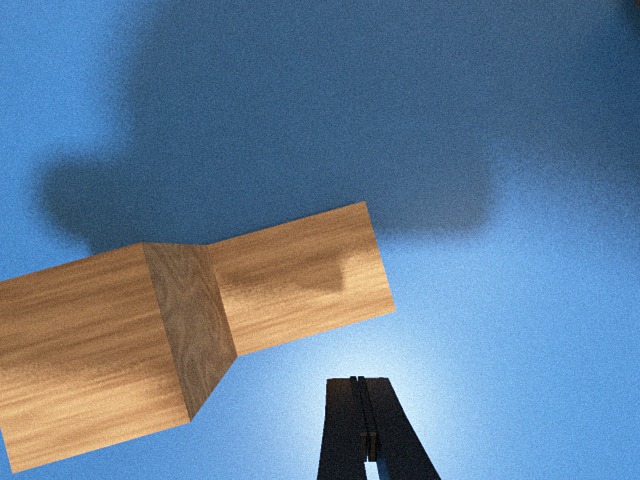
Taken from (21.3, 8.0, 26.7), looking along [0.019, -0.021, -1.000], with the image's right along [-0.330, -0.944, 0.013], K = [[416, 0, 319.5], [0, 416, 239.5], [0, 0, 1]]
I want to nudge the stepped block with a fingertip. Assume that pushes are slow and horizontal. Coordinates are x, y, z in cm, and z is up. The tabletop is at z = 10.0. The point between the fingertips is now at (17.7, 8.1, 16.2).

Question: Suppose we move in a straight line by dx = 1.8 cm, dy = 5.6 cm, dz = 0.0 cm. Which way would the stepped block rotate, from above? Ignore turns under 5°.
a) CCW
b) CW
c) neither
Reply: b
